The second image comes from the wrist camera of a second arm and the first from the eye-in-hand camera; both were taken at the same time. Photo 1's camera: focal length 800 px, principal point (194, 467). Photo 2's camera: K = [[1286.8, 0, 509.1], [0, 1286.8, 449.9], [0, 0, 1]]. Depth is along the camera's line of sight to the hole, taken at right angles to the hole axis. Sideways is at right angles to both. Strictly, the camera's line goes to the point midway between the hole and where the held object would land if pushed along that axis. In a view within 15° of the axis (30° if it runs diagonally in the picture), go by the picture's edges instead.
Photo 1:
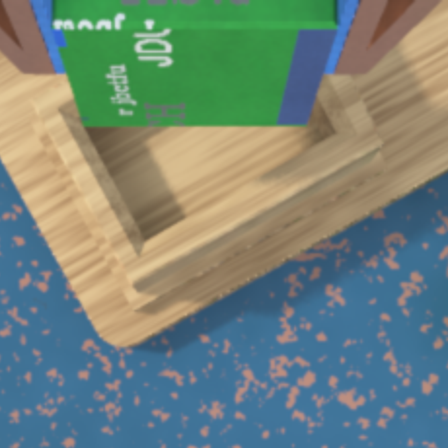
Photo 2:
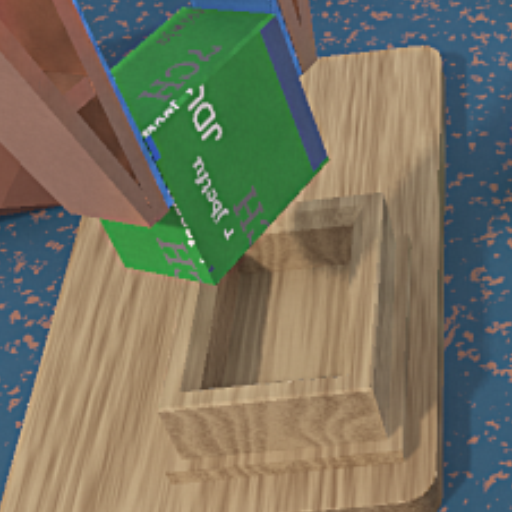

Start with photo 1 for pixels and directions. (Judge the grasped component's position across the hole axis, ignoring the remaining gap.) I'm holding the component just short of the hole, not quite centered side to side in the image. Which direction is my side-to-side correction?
Rightward.
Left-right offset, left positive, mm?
1.3 mm
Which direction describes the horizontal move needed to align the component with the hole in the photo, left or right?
Right
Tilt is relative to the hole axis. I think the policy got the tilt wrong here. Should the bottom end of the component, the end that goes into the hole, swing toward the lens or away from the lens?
away
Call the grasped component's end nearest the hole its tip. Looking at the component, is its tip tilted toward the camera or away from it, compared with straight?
toward
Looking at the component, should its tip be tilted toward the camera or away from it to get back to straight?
away
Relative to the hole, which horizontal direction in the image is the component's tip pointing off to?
Left
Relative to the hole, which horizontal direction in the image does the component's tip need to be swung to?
Right
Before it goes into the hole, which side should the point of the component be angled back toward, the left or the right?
It should be angled back toward the right.
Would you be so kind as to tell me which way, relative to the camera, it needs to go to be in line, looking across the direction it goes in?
Toward the camera
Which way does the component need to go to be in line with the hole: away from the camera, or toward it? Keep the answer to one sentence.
It needs to go toward the camera.
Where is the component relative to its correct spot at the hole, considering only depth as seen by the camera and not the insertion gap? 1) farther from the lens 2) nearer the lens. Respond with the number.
1
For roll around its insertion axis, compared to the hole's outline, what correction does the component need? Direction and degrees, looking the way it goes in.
Counterclockwise 29°
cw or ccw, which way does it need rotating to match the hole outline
ccw
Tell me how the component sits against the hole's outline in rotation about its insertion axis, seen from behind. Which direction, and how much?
Clockwise, 29 degrees
